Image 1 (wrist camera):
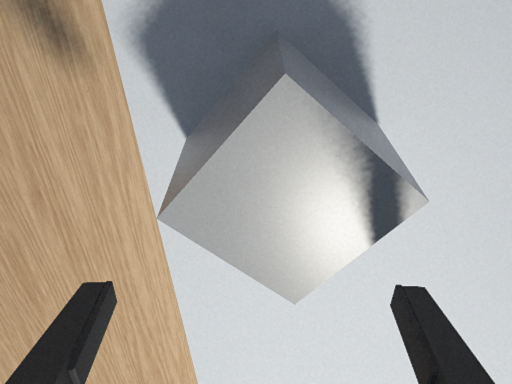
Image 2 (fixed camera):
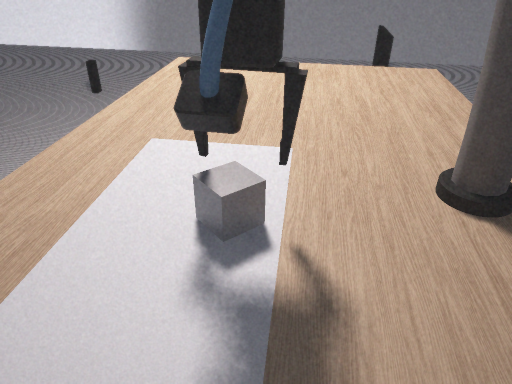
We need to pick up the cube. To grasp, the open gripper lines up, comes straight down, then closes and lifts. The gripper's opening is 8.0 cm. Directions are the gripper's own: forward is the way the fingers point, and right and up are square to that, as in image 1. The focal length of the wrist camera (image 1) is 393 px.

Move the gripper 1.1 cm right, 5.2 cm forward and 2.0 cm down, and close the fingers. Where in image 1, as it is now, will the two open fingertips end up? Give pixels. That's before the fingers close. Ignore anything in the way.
(186, 233) and (373, 236)

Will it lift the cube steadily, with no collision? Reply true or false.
false
